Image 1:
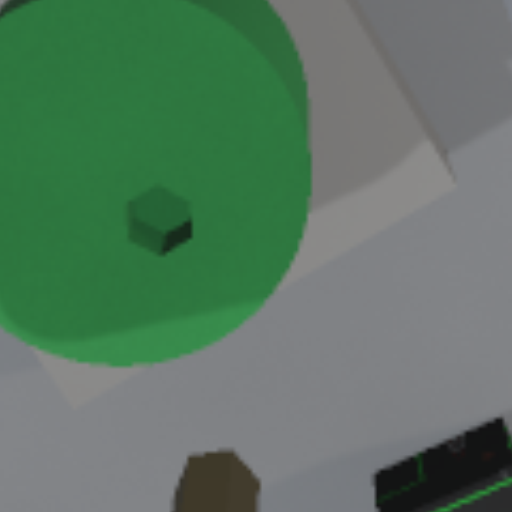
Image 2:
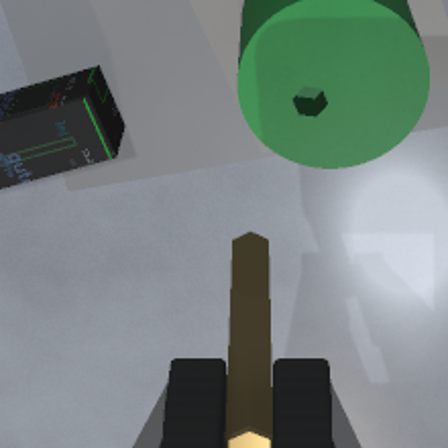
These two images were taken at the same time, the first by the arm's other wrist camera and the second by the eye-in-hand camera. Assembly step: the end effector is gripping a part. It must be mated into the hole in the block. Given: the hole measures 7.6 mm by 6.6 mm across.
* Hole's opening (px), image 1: (158, 220)
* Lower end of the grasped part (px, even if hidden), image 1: (217, 484)
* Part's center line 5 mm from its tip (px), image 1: (214, 508)
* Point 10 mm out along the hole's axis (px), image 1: (152, 247)
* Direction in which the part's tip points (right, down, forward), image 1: [0.01, -0.31, 0.95]
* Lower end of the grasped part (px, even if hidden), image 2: (250, 246)
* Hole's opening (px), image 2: (310, 101)
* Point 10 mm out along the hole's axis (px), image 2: (312, 124)
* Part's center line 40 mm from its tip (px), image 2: (249, 422)
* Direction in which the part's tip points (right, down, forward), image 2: [-0.02, -0.49, 0.87]
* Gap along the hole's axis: 43.6 mm
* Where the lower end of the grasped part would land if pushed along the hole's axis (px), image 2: (254, 125)
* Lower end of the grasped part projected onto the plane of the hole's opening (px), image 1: (232, 320)
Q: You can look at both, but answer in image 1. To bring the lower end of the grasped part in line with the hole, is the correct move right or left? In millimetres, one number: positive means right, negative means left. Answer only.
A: -9.2
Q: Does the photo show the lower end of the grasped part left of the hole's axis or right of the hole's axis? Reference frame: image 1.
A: Right
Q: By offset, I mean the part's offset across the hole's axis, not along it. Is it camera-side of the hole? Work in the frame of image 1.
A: No.
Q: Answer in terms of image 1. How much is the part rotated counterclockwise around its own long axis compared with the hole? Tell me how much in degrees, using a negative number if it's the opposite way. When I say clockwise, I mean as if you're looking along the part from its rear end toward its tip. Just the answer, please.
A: -22.1
